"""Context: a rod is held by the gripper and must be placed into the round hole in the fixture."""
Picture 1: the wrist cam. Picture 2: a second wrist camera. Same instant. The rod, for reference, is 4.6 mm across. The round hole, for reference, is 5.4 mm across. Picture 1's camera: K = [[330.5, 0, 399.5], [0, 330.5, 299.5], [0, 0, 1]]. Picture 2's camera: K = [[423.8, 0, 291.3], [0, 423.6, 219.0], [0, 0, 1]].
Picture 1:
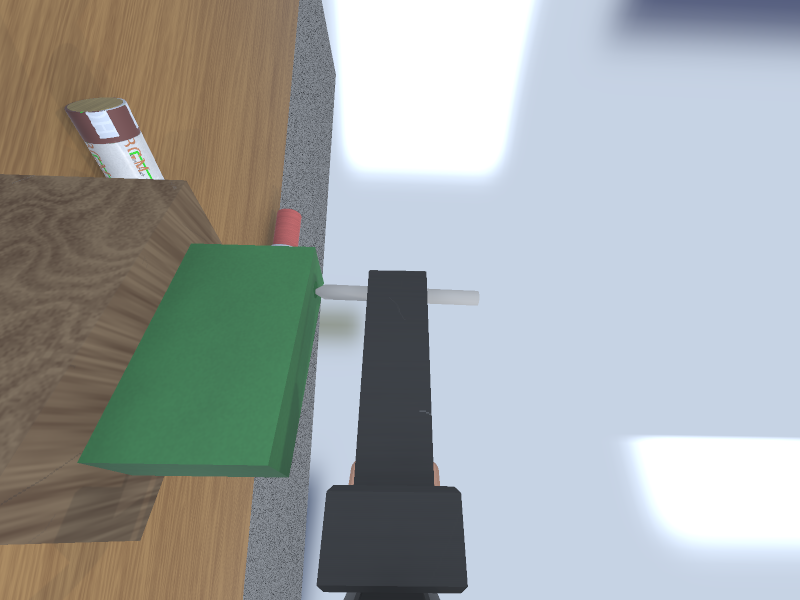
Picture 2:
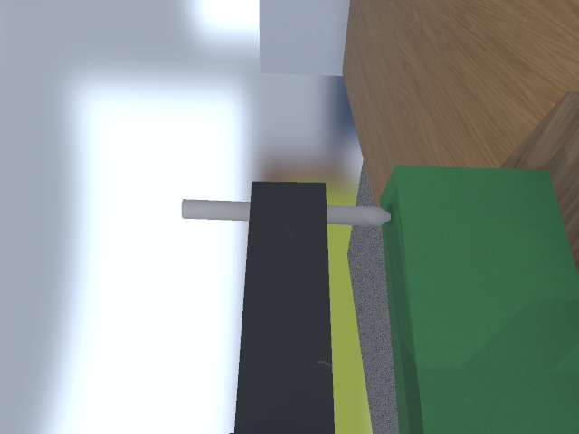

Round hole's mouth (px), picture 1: (315, 289)
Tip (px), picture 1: (316, 291)
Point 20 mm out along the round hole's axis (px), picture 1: (381, 291)
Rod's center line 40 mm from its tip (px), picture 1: (446, 296)
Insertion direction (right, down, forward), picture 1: [-1.00, -0.03, -0.02]
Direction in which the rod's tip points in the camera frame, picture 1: [-1.00, -0.04, -0.05]
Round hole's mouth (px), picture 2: (390, 214)
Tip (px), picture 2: (390, 216)
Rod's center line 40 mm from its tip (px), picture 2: (224, 210)
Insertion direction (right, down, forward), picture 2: [1.00, 0.02, 0.02]
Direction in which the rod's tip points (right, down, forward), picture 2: [1.00, 0.04, 0.05]
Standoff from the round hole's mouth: 0 mm
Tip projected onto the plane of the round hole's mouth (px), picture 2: (390, 216)
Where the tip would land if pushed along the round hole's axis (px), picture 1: (315, 291)
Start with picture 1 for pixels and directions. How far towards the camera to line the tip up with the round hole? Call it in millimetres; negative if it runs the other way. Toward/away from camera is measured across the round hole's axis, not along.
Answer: 0
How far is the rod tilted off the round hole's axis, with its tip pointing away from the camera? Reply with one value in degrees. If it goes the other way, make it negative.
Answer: -1
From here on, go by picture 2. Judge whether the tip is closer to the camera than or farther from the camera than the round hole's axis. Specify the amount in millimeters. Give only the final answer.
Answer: 0 mm
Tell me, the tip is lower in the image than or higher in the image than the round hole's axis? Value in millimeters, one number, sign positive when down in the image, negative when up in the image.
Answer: +1
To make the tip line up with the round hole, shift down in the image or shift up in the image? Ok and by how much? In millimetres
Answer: Up, 1 mm
